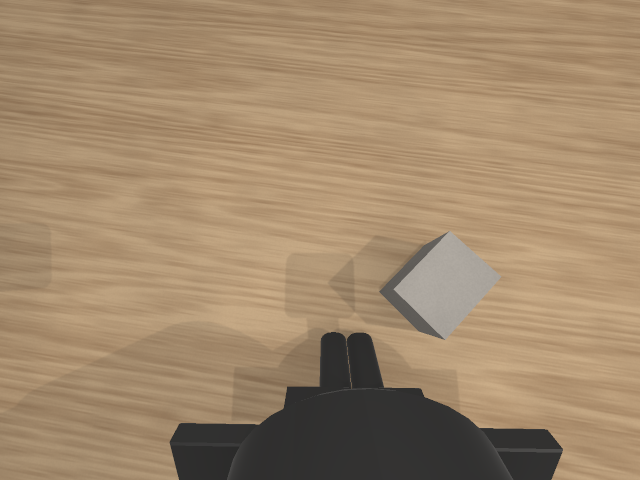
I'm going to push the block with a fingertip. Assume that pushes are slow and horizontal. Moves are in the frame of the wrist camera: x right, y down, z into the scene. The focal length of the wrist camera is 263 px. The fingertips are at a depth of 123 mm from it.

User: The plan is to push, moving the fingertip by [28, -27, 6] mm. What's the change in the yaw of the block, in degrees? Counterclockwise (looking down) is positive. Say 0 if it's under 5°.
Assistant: -17
